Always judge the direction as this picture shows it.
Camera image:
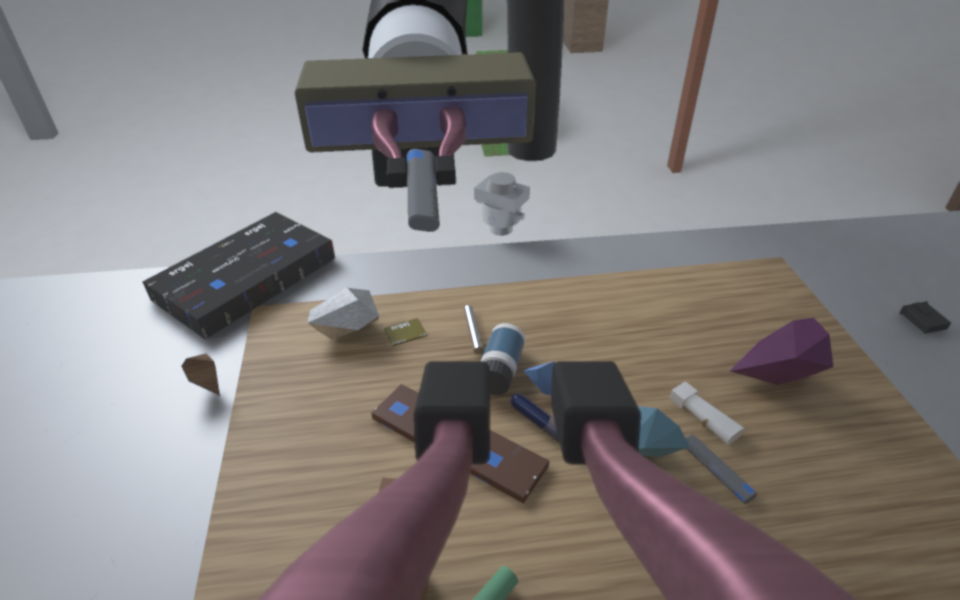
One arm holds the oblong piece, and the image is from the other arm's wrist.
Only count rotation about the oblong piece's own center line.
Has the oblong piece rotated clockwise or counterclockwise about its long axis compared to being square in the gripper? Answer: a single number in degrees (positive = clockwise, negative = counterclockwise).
12.9
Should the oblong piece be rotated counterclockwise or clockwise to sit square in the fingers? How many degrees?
counterclockwise, 12.9 deg
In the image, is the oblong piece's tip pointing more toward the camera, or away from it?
toward
